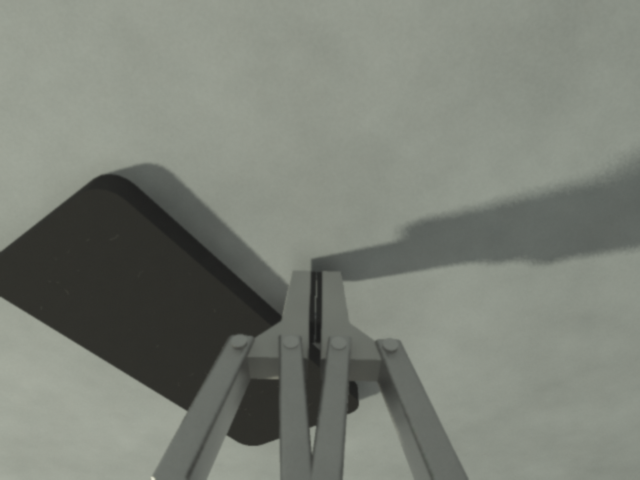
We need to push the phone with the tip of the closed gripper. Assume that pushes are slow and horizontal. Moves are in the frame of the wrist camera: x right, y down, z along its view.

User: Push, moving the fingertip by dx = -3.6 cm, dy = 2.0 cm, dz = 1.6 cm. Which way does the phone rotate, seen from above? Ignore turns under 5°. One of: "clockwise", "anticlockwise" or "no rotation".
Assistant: no rotation
